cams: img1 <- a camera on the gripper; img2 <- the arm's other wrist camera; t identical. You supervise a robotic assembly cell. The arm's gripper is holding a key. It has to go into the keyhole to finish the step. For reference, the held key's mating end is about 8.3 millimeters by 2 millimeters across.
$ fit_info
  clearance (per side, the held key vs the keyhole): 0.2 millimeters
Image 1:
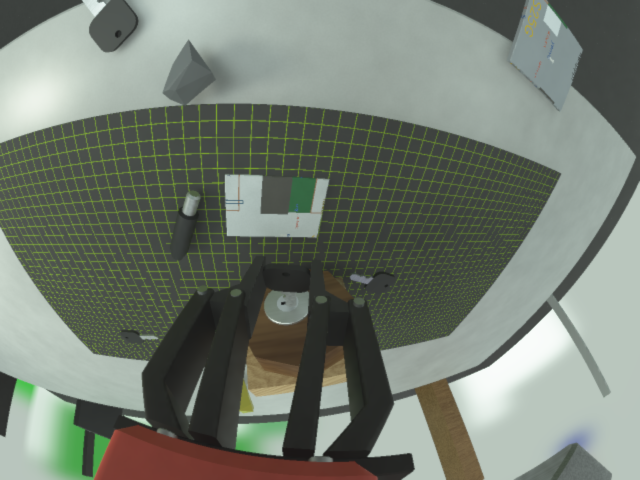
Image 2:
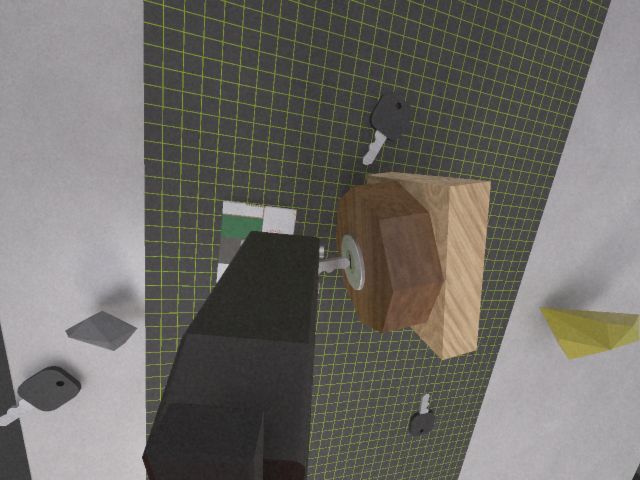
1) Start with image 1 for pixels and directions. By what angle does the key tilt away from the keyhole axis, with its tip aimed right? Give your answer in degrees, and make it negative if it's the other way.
-4

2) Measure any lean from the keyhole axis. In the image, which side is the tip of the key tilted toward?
Left

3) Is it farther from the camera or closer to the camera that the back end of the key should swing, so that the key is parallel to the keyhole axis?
Farther

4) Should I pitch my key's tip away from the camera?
No.

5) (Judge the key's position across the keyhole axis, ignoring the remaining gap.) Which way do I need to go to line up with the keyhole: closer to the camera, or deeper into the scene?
Deeper into the scene.

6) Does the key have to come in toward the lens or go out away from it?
out
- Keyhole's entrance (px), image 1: (287, 302)
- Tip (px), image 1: (290, 305)
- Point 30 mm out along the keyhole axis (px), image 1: (278, 272)
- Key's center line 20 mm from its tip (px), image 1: (288, 291)
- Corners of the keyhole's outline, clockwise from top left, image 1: (280, 302), (293, 299), (294, 302), (281, 305)
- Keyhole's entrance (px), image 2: (350, 261)
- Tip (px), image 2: (348, 262)
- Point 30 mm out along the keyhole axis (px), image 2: (298, 271)
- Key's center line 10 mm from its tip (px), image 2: (332, 265)
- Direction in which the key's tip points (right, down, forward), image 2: [0.90, -0.10, 0.43]
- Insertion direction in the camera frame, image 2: [0.96, -0.15, 0.23]
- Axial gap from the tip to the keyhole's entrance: 0.0022 m
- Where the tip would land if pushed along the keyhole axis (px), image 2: (352, 262)
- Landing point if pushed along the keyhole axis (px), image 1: (290, 307)
